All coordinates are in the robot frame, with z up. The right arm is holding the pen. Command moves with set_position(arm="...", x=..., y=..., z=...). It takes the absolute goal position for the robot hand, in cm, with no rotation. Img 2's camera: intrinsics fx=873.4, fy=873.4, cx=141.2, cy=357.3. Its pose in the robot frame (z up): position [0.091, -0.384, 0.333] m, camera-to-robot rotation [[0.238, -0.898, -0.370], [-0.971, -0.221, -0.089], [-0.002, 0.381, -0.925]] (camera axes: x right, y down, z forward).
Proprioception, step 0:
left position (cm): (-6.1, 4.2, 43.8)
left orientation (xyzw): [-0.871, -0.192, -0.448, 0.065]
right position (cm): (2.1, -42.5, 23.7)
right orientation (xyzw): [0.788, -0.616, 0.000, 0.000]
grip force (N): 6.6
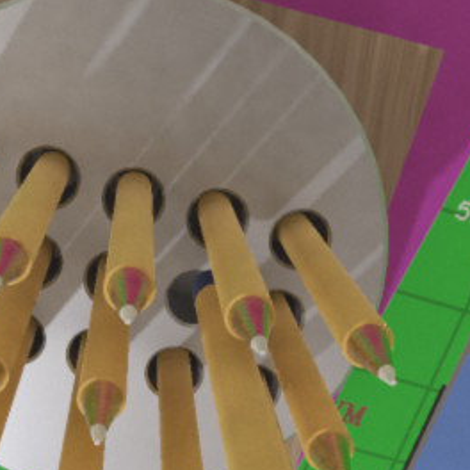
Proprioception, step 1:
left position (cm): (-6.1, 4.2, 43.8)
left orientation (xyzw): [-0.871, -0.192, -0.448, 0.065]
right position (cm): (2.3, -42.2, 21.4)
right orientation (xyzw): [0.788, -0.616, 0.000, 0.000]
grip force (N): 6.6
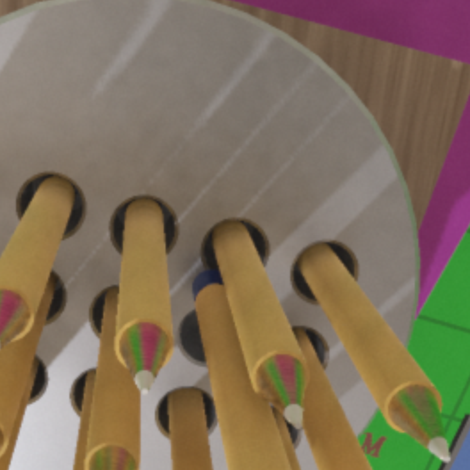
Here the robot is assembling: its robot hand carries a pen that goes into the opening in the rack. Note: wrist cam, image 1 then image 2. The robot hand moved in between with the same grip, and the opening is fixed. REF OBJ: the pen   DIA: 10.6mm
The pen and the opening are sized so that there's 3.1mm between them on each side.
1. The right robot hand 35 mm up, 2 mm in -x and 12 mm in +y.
set_position(arm="right", x=2.1, y=-41.0, z=24.9)
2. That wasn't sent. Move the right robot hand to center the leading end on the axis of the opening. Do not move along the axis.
set_position(arm="right", x=0.9, y=-42.6, z=21.4)
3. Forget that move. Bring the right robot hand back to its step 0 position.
set_position(arm="right", x=2.1, y=-42.5, z=23.7)
